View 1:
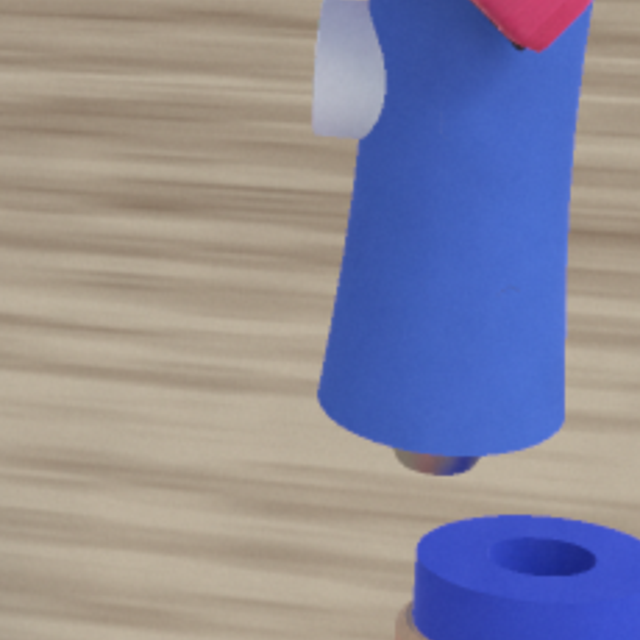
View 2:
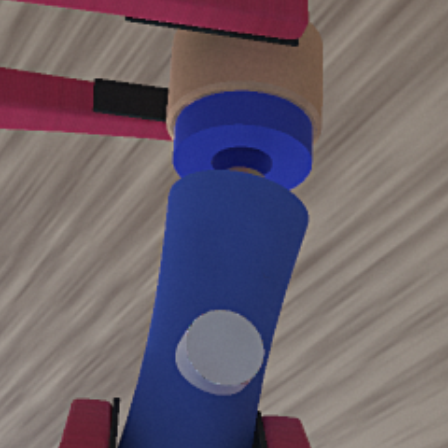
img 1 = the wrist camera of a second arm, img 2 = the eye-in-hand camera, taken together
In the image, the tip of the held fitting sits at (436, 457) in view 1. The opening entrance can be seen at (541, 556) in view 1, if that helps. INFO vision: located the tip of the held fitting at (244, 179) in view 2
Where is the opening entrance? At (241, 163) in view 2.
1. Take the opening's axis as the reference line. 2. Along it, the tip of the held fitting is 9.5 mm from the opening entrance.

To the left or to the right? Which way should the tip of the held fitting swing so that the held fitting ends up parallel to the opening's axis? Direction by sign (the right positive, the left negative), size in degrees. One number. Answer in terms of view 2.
-8.3
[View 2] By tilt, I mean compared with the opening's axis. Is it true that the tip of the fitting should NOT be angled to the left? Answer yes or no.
no
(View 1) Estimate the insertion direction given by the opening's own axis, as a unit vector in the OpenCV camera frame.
[-0.06, 0.95, 0.32]
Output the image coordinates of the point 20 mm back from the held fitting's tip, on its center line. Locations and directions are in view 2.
(219, 292)
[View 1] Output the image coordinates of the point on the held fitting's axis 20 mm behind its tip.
(456, 243)
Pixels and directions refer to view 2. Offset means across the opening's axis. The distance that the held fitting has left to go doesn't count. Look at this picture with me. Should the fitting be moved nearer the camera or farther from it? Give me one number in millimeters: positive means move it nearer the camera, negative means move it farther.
-10.3 mm
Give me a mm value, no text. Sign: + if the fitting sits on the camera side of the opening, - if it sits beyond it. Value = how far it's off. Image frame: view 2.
10.3
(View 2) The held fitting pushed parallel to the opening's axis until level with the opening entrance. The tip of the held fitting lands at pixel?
(247, 128)
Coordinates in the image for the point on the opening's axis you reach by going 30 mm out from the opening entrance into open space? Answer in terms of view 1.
(567, 230)
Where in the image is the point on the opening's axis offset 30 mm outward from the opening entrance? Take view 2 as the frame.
(234, 328)
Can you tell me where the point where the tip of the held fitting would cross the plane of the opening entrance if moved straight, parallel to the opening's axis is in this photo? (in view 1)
(430, 558)
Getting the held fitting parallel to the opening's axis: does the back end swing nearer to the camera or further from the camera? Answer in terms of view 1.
Further
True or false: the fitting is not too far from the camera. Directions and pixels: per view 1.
True
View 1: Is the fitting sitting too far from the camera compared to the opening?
No
